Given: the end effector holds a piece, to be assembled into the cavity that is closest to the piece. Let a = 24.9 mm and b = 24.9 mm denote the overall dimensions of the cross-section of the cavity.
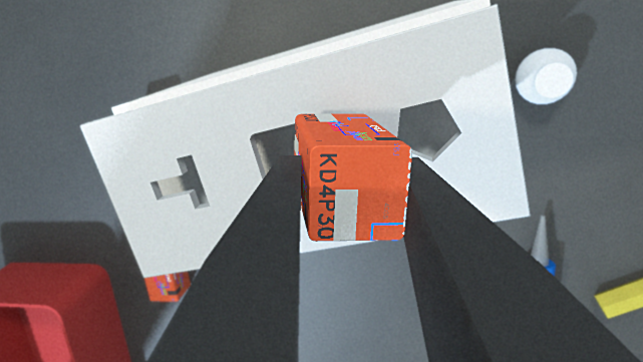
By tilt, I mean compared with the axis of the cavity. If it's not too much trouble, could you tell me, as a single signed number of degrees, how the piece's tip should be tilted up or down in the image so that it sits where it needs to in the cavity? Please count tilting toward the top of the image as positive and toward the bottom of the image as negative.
+3°
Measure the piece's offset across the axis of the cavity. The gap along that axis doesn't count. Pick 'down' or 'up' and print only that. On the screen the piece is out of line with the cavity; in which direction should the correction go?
down
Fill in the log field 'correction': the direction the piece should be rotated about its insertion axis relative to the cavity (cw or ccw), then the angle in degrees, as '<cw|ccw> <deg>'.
ccw 17
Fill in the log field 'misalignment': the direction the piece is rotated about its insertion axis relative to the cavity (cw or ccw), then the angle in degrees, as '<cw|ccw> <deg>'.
cw 17
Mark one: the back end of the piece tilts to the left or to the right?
right
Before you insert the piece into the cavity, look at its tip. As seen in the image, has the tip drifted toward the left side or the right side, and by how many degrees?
The left side, 16 degrees
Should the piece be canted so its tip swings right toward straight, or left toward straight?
Right
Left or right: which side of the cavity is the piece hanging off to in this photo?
right
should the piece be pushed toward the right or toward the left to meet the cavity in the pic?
toward the left
